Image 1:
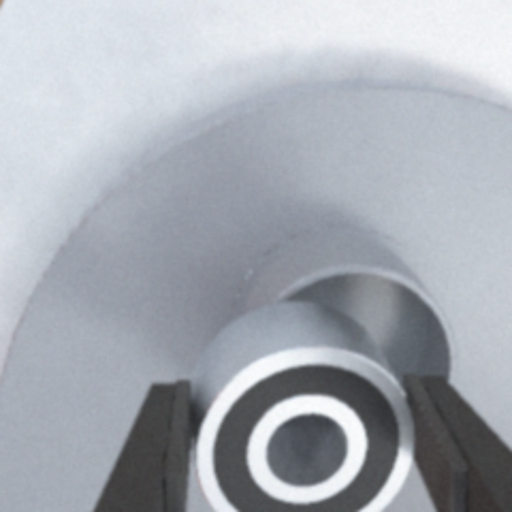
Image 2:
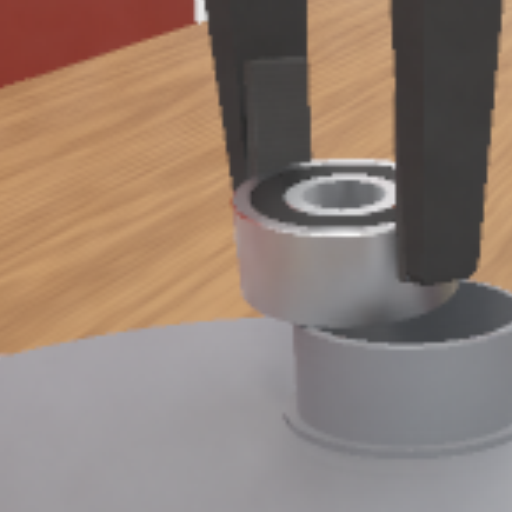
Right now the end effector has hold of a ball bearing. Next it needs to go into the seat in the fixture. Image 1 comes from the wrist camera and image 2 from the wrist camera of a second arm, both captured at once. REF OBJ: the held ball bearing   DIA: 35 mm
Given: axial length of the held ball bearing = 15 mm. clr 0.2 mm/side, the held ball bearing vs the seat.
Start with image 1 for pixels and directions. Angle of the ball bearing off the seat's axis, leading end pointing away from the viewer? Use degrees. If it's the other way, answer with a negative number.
-6
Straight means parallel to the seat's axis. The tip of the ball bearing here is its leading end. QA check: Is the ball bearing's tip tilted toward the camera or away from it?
The tip is tilted 6° toward the camera.
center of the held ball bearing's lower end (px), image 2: (351,283)
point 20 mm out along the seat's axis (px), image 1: (377,428)
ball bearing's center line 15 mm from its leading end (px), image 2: (344,196)
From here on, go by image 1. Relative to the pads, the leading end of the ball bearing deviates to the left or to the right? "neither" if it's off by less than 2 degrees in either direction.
left
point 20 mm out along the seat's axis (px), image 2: (407,187)
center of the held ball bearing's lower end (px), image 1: (289,394)
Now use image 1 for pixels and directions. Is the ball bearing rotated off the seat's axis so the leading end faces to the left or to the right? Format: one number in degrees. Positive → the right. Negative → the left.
-2
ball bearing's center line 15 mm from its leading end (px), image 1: (306,448)
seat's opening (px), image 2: (411,308)
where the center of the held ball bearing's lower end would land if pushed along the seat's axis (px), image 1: (288,388)
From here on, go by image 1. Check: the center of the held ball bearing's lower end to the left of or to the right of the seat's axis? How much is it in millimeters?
left, 11.9 mm
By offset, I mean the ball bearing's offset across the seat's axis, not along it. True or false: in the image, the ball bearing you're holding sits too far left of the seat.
True
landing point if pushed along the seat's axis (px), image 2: (351,296)
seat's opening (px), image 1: (352,368)
